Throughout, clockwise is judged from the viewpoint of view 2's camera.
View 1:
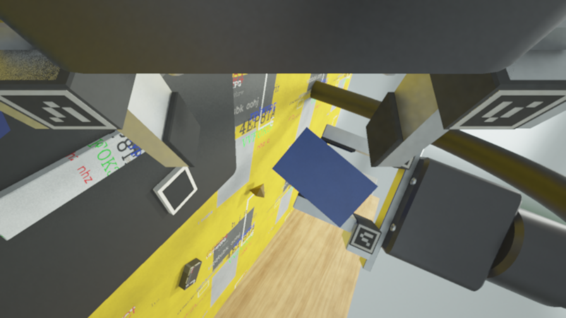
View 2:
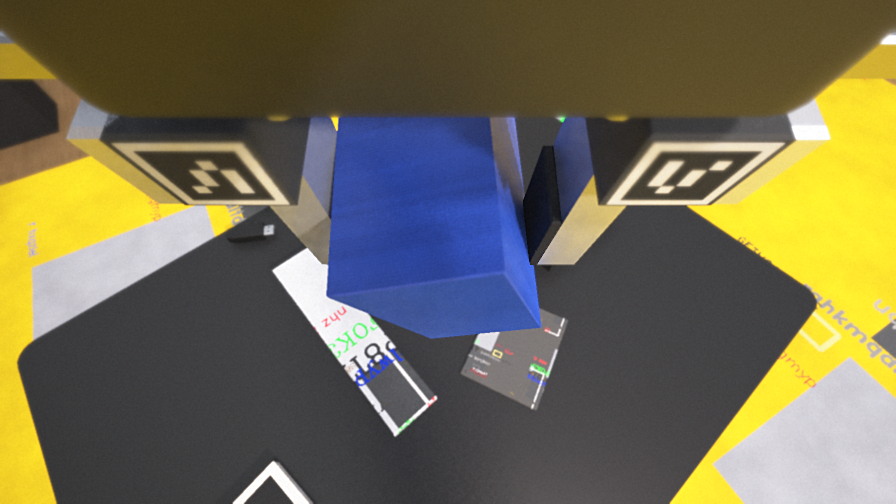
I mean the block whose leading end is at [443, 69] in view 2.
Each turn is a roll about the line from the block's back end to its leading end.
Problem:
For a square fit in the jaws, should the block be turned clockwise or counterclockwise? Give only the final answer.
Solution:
clockwise
